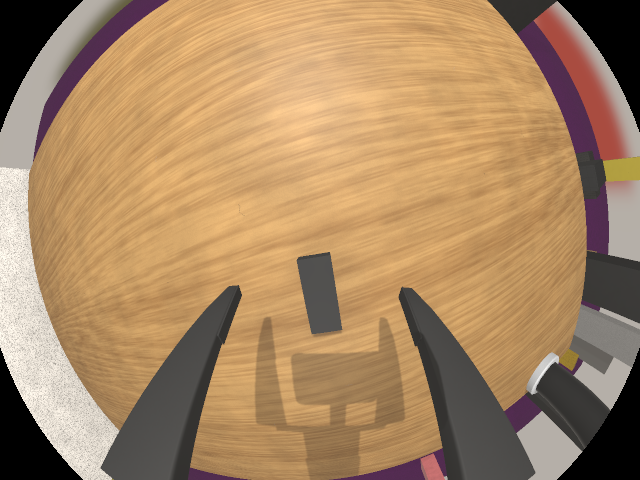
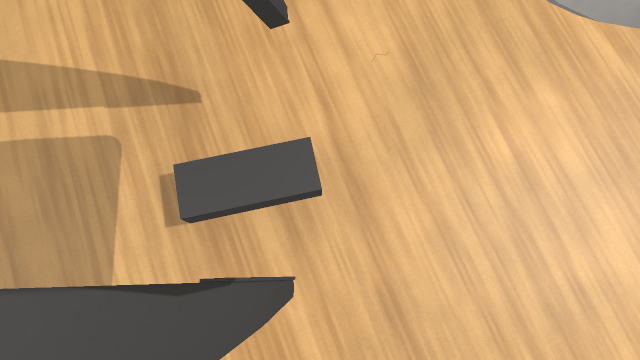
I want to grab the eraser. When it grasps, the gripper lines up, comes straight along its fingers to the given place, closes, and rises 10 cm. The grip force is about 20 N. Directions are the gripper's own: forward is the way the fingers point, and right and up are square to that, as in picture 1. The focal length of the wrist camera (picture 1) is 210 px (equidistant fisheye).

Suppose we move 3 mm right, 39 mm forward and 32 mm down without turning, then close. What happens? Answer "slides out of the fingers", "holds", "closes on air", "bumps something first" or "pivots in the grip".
holds

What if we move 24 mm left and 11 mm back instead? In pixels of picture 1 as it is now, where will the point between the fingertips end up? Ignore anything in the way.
[270, 307]

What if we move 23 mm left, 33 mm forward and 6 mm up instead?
[284, 248]

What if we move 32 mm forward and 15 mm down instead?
[320, 275]

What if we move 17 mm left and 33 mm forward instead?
[293, 256]
